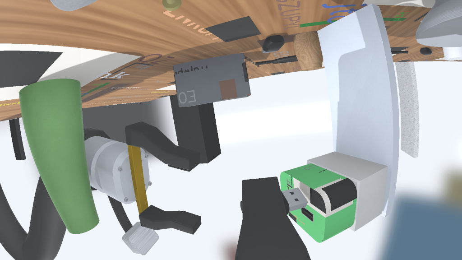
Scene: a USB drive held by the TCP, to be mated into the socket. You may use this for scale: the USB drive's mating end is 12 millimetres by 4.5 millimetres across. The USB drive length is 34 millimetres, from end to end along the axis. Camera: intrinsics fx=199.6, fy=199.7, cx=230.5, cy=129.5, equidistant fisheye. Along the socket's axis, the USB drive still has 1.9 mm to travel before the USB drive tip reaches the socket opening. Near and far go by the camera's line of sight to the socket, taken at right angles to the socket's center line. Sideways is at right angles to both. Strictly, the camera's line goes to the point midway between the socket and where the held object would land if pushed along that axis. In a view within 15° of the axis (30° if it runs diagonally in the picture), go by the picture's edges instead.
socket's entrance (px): (307, 213)
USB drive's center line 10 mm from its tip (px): (286, 201)
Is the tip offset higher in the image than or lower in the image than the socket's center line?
higher
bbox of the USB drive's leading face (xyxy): [296, 187, 308, 207]
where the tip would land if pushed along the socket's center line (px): (304, 195)
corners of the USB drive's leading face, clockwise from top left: (298, 187), (308, 201), (306, 207), (296, 192)
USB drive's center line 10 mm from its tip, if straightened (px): (286, 202)
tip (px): (302, 197)
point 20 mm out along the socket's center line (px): (275, 225)
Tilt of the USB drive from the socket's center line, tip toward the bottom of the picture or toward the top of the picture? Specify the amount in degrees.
down, 4°
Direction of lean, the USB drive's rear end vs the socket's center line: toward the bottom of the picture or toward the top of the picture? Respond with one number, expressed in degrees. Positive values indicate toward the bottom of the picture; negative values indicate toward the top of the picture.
-4
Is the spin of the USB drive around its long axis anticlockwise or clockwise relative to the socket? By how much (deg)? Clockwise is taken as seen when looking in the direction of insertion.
clockwise, 22°
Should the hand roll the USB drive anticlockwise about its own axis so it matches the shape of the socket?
yes
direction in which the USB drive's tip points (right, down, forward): [0.97, -0.09, 0.21]
